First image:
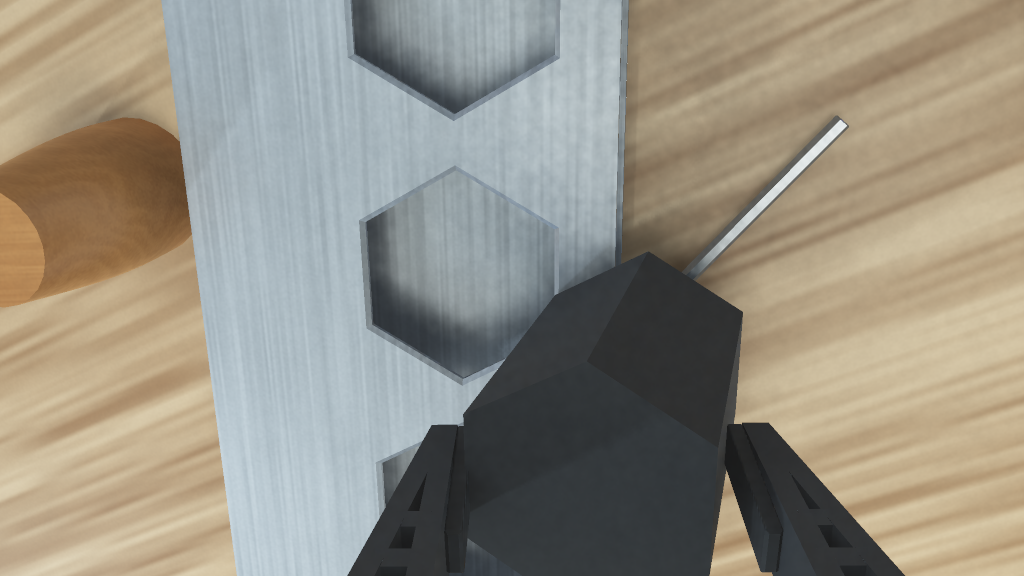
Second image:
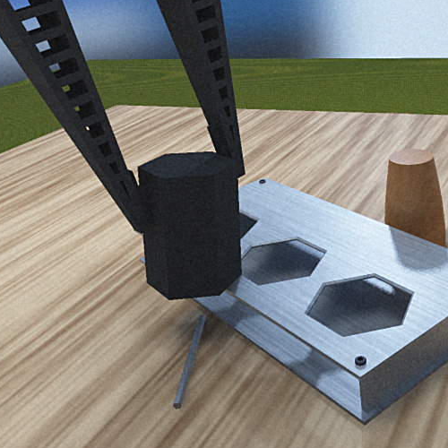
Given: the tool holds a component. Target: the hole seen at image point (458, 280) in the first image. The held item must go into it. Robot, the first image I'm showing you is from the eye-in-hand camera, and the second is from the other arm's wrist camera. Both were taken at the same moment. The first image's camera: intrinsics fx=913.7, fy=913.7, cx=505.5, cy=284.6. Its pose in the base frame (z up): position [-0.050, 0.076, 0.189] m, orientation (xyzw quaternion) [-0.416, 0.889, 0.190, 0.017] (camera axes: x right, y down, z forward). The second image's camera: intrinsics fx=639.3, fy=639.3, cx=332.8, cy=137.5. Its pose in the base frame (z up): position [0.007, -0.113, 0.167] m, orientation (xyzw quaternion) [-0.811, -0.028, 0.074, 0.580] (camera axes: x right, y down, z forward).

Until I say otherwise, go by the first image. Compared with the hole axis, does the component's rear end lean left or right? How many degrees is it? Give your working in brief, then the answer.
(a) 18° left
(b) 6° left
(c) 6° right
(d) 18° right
Leading end at (644, 353)
50 mm back along its center line: (589, 482)
If it were straight, that would be at (628, 489)
The difference has a component of 37.1 px left
At about 6.93 px/mm, that's 37.1 / 6.93 = 5.4 mm
Its rear end leans asin(5.4 / 50) = 6° that way, so its leading end points right
So: b
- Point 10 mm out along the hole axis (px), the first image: (446, 296)
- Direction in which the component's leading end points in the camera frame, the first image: [0.30, -0.31, 0.90]
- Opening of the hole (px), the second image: (278, 259)
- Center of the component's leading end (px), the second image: (194, 278)
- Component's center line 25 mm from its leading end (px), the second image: (191, 226)
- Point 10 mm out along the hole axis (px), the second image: (276, 240)
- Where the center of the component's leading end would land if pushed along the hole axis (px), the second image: (195, 282)
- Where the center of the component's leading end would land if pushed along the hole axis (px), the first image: (644, 348)
